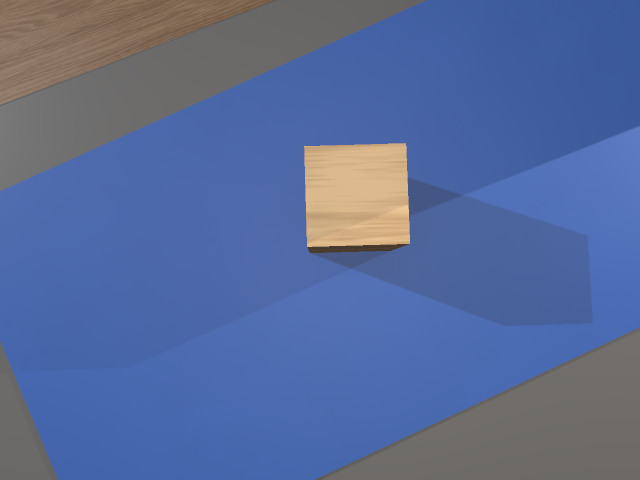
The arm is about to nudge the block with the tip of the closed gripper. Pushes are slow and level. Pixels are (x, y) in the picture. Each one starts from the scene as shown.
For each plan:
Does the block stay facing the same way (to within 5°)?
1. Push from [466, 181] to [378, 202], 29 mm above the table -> Yes.
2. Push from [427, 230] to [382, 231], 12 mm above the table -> No.
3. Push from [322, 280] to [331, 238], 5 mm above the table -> No.
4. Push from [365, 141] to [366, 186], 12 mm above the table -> No.
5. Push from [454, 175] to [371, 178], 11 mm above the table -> No.
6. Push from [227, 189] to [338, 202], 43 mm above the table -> Yes.
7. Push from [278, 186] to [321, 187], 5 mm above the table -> No.
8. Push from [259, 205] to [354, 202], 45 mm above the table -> Yes.
